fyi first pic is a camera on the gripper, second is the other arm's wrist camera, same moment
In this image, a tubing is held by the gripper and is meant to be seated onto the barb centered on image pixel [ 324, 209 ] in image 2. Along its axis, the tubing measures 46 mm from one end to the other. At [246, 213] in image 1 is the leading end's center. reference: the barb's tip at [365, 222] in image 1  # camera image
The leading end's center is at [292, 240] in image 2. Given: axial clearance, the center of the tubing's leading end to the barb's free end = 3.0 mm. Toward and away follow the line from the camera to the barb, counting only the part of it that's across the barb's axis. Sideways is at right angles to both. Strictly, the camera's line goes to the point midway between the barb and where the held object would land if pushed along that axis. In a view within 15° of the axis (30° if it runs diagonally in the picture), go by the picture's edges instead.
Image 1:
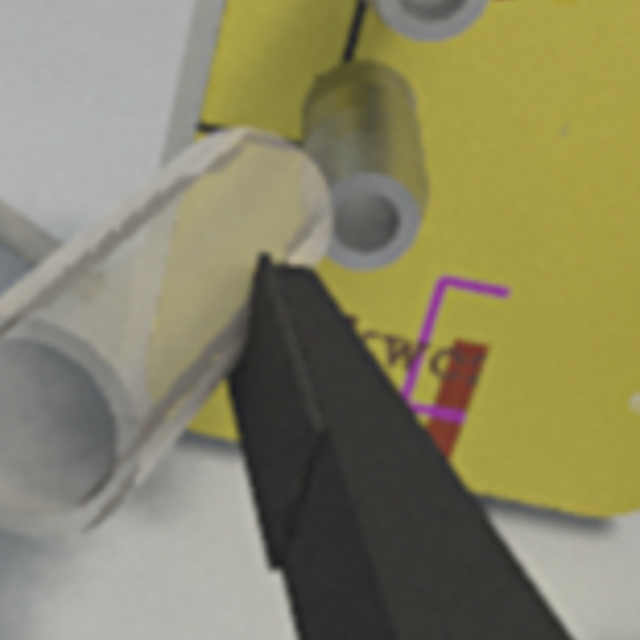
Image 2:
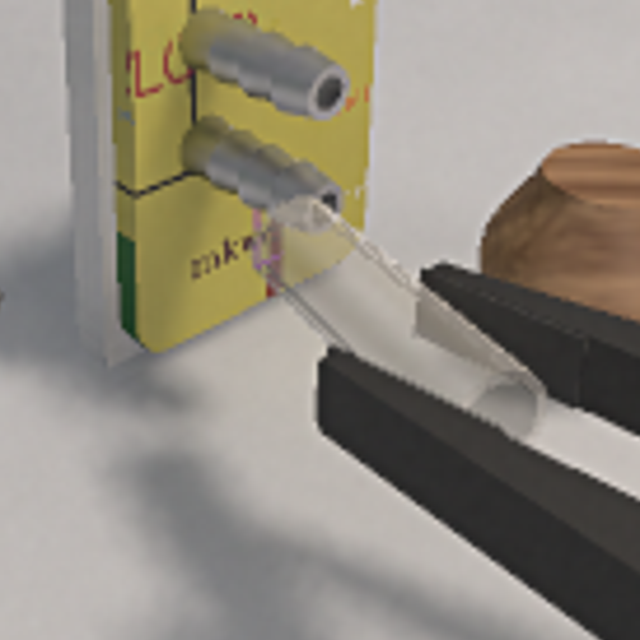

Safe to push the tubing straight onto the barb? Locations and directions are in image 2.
Not yet. Tilt the tubing's tail end 8° up in the image and 13° farther from the camera, pivoting on its leading end. Shift the tubing 0.0065 m up in the image and 0.0075 m farther from the camera. Then push it straight on.
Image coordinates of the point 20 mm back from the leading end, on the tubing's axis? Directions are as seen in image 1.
[169, 289]
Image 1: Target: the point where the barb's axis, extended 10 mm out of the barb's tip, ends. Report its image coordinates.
[368, 270]
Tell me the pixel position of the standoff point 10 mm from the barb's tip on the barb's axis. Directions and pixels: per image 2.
[374, 236]
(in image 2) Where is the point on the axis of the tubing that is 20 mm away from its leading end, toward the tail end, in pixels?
[368, 308]
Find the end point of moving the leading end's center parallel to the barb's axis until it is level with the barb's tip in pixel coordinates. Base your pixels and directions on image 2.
[278, 232]
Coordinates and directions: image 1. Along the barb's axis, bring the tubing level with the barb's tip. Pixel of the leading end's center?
[248, 200]
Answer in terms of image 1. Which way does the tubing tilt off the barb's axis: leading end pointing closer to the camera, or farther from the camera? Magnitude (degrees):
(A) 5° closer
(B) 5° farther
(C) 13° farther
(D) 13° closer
B
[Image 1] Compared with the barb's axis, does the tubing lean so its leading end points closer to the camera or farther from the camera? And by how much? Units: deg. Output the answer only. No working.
5° farther
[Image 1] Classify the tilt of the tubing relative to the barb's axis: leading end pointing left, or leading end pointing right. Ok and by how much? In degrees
14° right
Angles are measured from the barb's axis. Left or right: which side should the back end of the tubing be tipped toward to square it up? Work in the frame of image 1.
Right
